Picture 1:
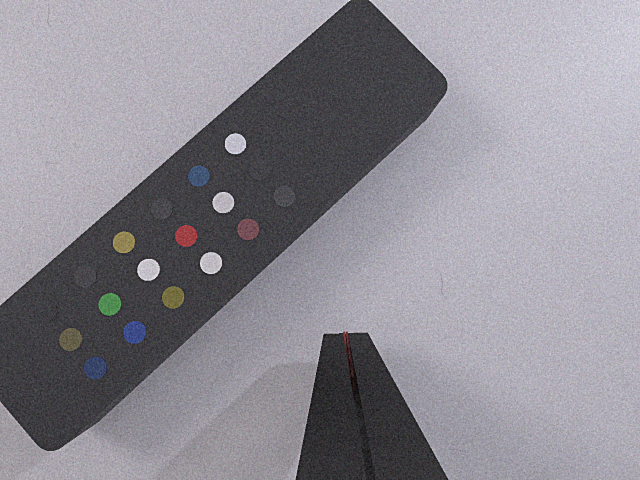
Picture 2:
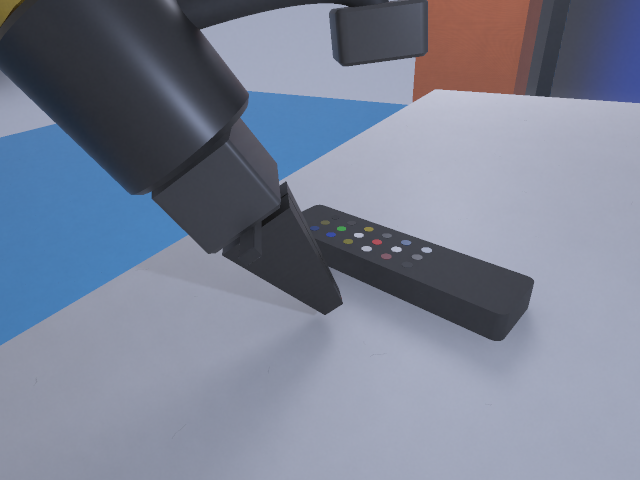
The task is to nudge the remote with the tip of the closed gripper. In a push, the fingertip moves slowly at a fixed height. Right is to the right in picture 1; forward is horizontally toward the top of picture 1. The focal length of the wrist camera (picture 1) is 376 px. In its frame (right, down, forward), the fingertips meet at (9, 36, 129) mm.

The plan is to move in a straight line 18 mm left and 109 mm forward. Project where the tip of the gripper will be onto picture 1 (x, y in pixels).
(295, 42)

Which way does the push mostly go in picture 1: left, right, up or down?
up

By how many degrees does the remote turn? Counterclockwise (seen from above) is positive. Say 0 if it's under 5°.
30
